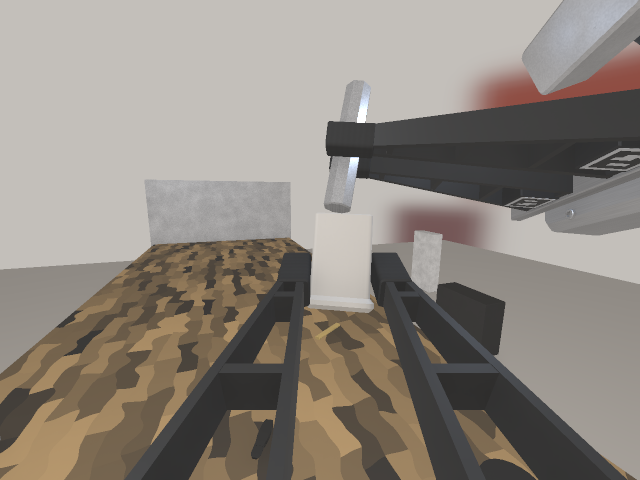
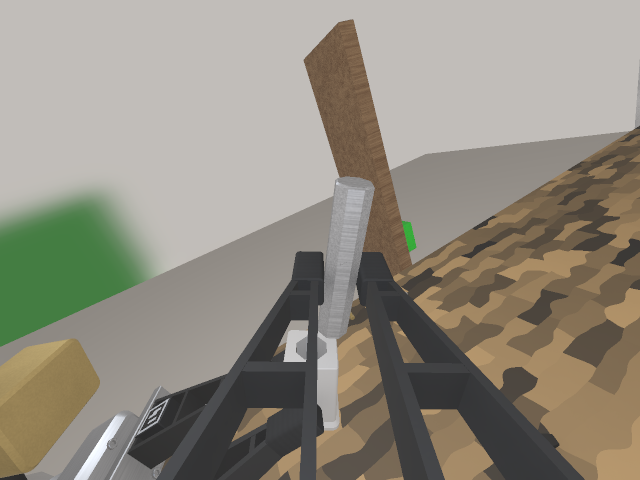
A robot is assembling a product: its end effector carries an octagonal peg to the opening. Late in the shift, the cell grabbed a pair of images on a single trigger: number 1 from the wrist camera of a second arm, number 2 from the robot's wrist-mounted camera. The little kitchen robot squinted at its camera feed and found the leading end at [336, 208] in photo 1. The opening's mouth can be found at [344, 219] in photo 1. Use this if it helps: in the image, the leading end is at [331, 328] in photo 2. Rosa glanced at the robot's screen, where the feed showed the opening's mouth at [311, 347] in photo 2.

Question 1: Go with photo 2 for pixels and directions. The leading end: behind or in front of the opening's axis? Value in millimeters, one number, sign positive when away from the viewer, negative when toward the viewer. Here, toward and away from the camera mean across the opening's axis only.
+3.9

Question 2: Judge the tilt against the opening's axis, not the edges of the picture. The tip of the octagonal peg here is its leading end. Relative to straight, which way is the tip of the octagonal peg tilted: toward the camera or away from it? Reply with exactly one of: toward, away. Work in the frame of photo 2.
away

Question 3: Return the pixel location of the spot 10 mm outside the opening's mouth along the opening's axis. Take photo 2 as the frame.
[311, 328]

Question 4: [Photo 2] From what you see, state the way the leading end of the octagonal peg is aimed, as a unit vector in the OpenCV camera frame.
[-0.09, 0.87, 0.48]

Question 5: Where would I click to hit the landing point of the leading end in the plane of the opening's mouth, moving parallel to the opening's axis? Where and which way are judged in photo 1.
[335, 224]

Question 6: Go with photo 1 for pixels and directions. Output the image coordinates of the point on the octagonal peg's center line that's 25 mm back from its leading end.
[346, 157]

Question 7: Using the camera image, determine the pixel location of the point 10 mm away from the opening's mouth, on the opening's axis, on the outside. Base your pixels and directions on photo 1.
[345, 196]

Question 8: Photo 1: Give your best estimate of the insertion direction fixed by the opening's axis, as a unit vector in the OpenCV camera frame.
[-0.07, 0.99, -0.15]

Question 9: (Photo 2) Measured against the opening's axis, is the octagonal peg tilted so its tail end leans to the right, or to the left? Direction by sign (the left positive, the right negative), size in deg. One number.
-5

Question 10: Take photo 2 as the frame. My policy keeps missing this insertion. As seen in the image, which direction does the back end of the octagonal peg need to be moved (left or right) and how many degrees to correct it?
Left, 5 degrees

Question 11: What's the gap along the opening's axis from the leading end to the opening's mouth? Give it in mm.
6.9 mm

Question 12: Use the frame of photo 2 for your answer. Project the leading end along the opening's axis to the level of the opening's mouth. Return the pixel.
[331, 341]

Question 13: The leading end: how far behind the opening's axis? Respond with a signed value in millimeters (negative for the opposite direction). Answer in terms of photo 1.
+8.5

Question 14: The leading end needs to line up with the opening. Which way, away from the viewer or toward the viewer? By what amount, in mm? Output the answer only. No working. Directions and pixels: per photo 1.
Toward, 8.5 mm
